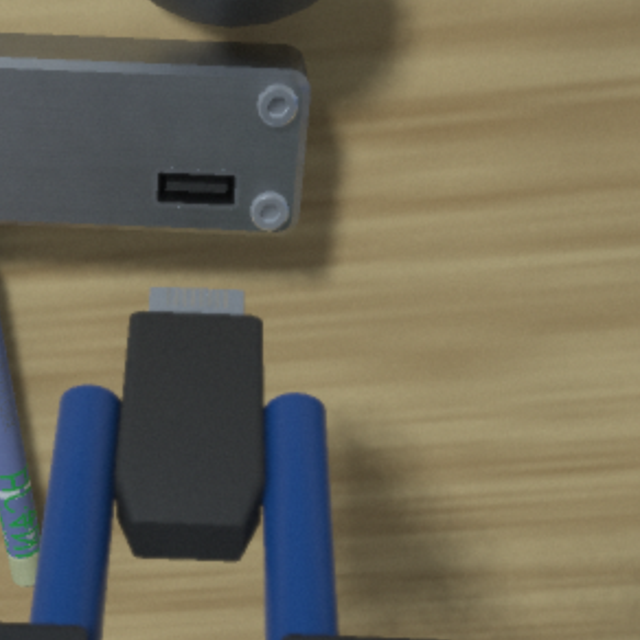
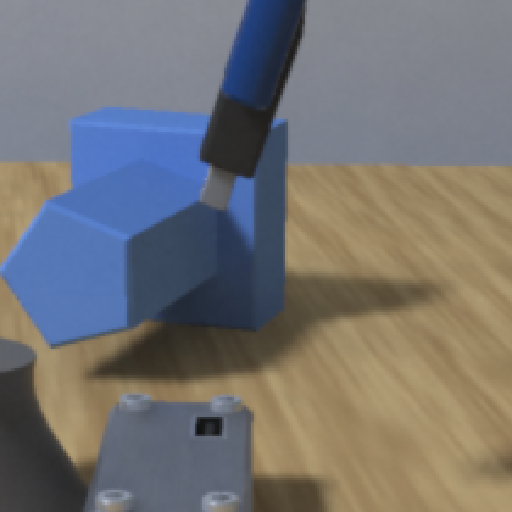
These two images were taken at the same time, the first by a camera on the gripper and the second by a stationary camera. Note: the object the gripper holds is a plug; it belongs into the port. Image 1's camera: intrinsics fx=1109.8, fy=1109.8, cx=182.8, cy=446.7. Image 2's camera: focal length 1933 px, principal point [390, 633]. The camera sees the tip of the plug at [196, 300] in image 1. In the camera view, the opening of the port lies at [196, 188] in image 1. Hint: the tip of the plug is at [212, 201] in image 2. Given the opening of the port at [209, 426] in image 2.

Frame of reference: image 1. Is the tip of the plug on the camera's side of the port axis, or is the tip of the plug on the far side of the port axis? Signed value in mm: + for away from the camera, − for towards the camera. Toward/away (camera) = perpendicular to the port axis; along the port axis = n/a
0.5

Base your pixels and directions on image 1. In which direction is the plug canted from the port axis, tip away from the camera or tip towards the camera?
towards

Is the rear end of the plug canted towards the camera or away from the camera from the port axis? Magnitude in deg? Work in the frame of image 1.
18.6° away

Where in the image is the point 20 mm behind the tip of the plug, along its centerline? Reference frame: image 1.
[192, 406]

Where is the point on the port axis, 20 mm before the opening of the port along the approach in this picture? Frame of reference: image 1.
[192, 231]

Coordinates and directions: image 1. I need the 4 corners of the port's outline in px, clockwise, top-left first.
[157, 172], [235, 175], [234, 205], [157, 202]

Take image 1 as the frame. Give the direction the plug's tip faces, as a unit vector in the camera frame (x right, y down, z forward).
[0.04, -0.78, 0.62]

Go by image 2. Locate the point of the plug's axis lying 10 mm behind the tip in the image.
[230, 151]

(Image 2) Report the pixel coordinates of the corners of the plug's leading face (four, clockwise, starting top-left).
[201, 190], [226, 200], [225, 212], [199, 202]

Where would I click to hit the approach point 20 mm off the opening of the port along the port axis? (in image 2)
[209, 328]

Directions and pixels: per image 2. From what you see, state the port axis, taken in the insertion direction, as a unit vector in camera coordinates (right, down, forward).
[-0.04, 0.92, 0.39]

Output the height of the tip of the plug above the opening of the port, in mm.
44.5

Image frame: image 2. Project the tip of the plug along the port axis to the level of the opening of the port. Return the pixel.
[211, 424]

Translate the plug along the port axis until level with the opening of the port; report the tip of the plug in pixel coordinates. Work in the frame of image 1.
[203, 192]

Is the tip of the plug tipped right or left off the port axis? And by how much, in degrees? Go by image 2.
18.6° left

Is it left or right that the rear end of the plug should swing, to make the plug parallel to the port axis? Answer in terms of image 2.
left
